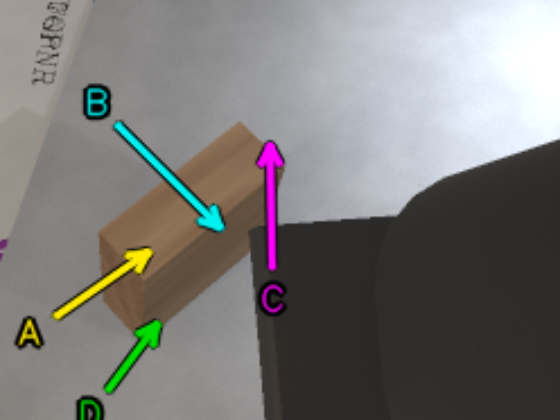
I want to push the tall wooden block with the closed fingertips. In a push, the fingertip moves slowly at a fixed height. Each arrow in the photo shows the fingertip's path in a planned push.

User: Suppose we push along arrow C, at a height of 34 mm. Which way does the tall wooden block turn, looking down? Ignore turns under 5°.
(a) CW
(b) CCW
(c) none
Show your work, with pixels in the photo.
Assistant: The push goes from (272, 266) to (270, 145).
In the photo, it goes mostly up.
The center of mass is at (188, 237).
The push's line passes right of the center of mass.
Pushing up, right of the center of mass, turns it counterclockwise.
Answer: b
